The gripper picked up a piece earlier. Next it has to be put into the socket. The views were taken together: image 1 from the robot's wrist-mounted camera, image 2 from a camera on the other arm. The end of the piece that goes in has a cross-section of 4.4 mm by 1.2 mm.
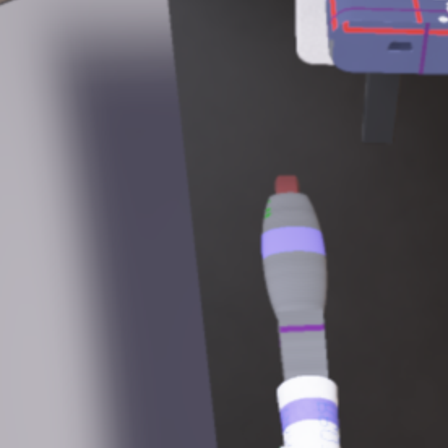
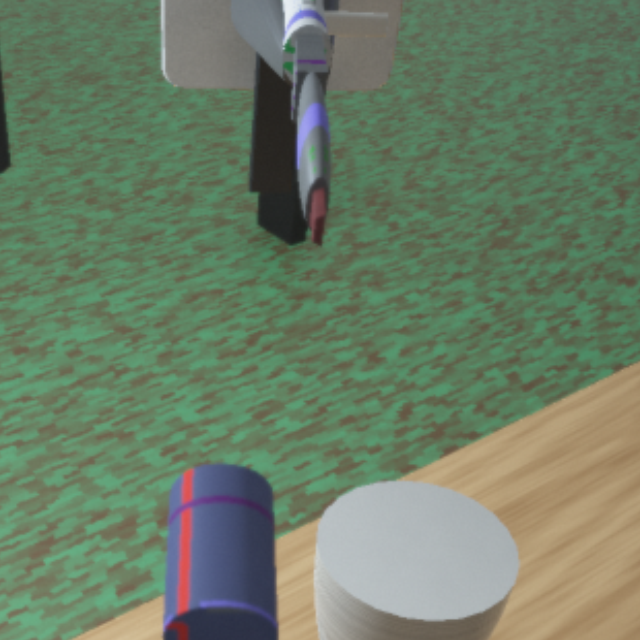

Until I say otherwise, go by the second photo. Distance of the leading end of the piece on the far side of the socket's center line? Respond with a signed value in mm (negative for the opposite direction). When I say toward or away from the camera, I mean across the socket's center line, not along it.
-21.7
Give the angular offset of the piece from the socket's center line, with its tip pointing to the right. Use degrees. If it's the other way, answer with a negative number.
-1
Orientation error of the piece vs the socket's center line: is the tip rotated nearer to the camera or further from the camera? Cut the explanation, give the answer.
Nearer
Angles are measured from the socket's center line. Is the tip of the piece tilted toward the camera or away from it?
toward
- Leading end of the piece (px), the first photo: (286, 178)
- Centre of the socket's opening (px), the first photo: (400, 47)
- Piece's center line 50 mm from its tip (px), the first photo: (307, 397)
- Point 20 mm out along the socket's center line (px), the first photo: (410, 103)
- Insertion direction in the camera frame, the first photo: [-0.05, -0.77, 0.63]
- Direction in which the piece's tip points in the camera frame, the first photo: [-0.11, -0.79, 0.60]
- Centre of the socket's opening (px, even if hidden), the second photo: (217, 553)
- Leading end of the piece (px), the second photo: (318, 230)
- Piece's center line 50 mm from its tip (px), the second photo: (306, 53)
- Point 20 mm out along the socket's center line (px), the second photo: (218, 427)
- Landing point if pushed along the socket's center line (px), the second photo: (336, 404)
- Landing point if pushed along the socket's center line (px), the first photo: (286, 92)
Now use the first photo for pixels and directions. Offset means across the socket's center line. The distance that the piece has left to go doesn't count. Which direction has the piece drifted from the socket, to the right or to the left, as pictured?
It has drifted to the left.
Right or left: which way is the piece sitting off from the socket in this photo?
left
